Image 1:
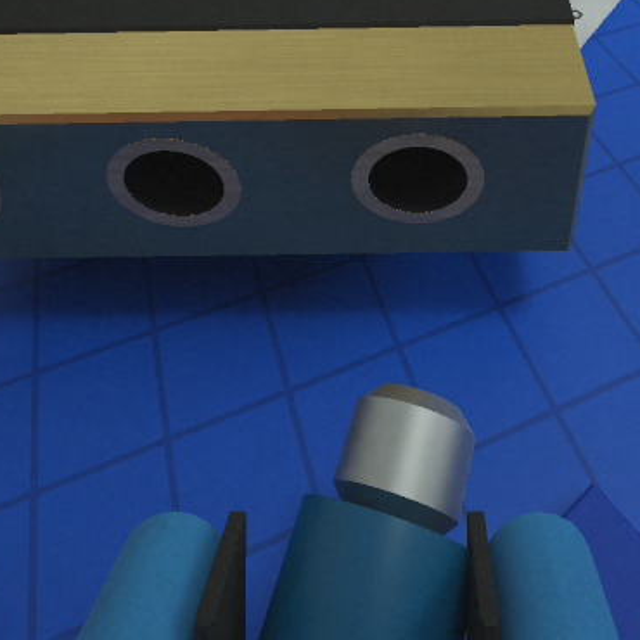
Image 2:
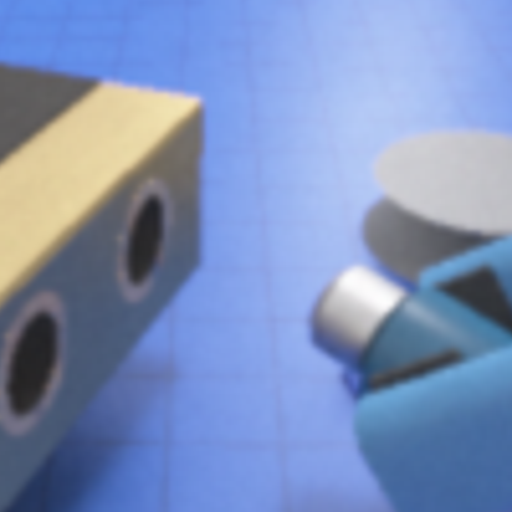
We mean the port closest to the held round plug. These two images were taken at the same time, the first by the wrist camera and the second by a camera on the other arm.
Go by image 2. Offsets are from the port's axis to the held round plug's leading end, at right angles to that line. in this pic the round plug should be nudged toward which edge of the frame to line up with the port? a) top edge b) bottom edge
a
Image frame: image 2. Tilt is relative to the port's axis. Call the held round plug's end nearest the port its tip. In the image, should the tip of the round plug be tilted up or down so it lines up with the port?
down
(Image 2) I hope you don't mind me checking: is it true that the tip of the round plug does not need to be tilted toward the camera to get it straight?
No
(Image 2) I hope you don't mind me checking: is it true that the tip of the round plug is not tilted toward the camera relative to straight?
Yes
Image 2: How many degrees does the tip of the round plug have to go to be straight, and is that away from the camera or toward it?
7°, toward the camera
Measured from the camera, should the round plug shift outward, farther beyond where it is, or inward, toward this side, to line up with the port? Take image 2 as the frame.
Inward
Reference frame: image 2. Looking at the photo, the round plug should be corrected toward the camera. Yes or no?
Yes
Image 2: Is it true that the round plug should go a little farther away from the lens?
No
